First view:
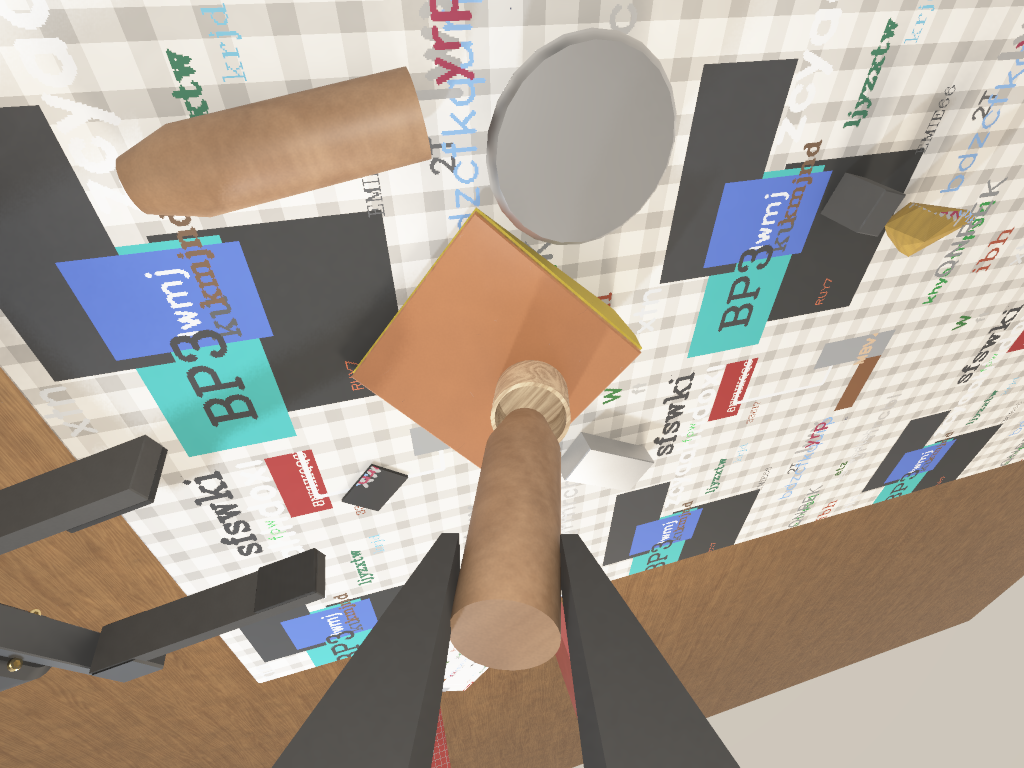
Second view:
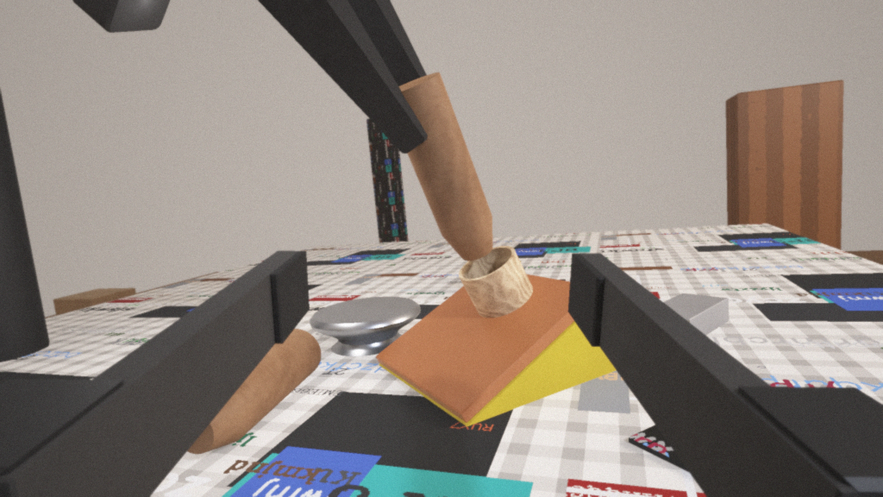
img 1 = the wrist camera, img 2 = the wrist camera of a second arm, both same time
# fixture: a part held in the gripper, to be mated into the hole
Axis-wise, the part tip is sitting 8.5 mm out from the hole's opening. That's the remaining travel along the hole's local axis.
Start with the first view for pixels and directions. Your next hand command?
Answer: Swing the part's tail end 6° closer to the camera, pivoting on its tip. Move the part 1.9 mm right and 1.0 mm farther from the camera. Then push it straight in.
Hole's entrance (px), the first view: x=530, y=418
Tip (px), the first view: x=525, y=426
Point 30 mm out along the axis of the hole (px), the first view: x=528, y=457
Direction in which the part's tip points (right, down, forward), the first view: [0.08, -0.50, 0.86]
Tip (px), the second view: x=477, y=251
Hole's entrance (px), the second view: x=486, y=262
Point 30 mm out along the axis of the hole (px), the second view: x=462, y=215
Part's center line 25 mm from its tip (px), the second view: x=461, y=210
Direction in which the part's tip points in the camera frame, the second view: [0.36, 0.84, 0.40]
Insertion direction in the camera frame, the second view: [0.45, 0.83, 0.33]
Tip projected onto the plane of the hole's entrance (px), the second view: x=483, y=264
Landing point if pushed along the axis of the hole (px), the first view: x=526, y=416
